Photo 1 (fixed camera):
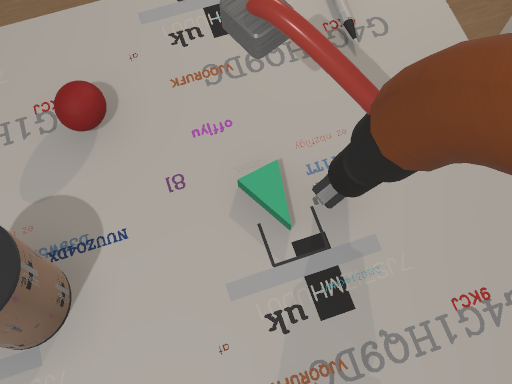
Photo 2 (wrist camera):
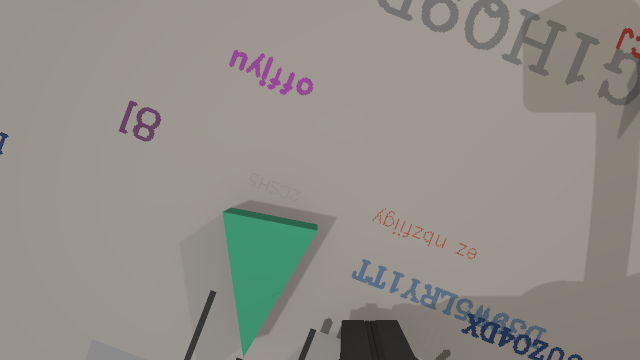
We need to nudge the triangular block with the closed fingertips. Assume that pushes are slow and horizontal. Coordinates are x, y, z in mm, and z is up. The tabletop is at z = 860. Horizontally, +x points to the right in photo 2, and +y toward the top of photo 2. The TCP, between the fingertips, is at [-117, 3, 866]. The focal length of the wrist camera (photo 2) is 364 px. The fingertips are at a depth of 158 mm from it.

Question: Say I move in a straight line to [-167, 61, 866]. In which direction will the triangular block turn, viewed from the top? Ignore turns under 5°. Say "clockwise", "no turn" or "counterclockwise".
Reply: counterclockwise
